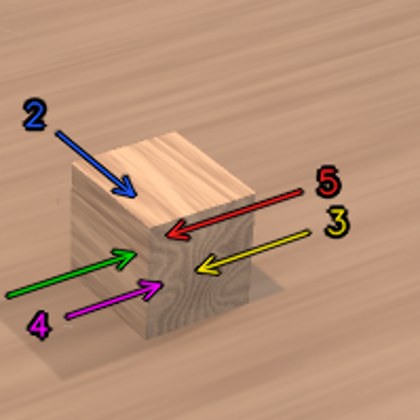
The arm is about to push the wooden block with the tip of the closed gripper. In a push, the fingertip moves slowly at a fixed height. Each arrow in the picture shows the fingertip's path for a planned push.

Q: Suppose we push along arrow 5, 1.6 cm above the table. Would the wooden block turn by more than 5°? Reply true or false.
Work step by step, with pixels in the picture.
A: The push goes from (300, 191) to (169, 235).
In the picture, it goes mostly left.
The center of mass is at (160, 233). Projected to the push's height, it's at (160, 238).
The push's line passes through the center of mass.
Pushing left, through the center of mass, slides it with almost no turn.
Answer: false
